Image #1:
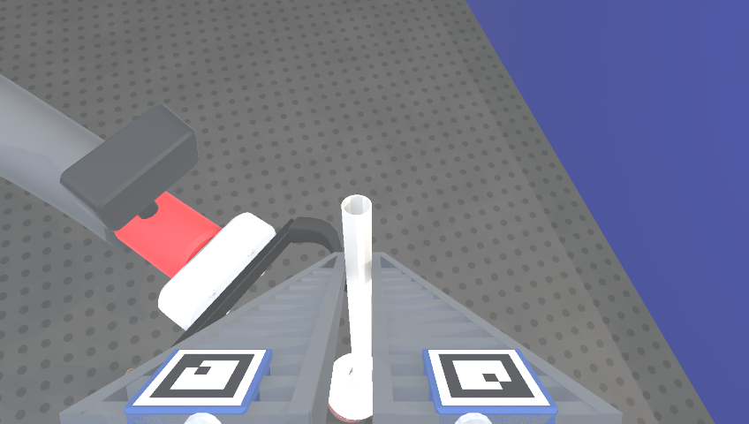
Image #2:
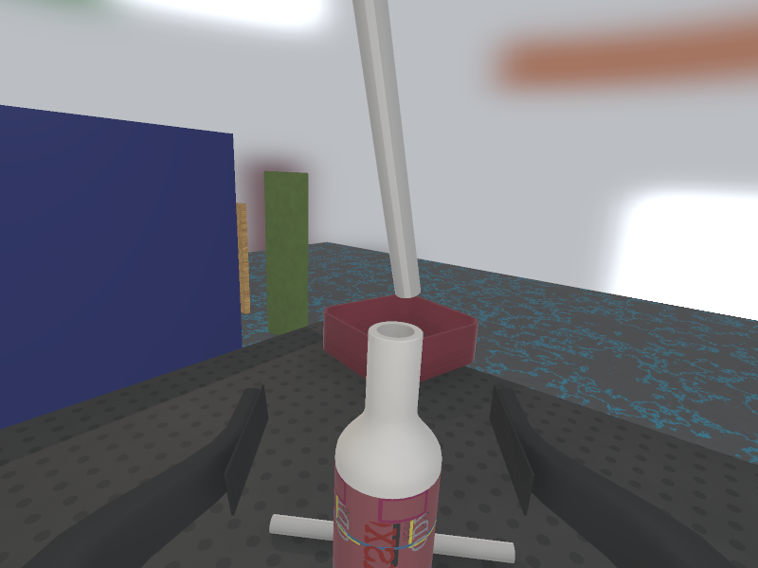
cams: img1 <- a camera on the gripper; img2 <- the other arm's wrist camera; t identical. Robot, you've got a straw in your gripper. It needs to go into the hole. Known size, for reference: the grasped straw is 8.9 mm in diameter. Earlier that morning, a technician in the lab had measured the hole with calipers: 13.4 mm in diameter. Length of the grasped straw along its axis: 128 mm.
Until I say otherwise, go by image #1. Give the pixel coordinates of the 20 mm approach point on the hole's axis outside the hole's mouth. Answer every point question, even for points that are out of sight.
[363, 371]
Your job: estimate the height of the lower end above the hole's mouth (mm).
14 mm
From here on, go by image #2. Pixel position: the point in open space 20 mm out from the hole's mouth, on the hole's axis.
[399, 275]
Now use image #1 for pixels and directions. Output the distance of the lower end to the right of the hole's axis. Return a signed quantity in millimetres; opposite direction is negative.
0
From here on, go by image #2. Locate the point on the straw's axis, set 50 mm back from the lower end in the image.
[388, 143]
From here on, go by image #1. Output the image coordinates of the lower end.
[362, 381]
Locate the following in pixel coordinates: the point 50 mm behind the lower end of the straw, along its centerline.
[360, 334]
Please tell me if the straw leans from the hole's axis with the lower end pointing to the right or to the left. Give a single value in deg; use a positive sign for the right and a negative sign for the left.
4
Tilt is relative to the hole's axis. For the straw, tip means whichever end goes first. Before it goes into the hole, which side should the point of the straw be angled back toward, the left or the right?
It should be angled back toward the left.
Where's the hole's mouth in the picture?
[361, 375]
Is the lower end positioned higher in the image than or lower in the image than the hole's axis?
lower
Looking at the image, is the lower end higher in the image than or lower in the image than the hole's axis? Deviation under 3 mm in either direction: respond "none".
lower
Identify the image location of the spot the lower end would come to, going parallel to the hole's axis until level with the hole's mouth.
[361, 384]
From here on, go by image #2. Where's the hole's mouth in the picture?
[395, 330]
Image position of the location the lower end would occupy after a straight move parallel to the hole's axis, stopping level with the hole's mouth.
[405, 328]
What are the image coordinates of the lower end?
[407, 291]
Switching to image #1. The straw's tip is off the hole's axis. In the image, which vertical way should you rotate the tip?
Up
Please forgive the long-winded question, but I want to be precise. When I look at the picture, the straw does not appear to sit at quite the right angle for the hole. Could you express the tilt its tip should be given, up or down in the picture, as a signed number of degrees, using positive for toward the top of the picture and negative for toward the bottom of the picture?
+16°
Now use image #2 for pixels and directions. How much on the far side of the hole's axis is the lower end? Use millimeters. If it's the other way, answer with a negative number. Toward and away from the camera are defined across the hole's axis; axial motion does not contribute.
3
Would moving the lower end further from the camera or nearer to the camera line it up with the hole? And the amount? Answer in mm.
nearer, 3 mm
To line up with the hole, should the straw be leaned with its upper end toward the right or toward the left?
Its upper end should be leaned toward the right.
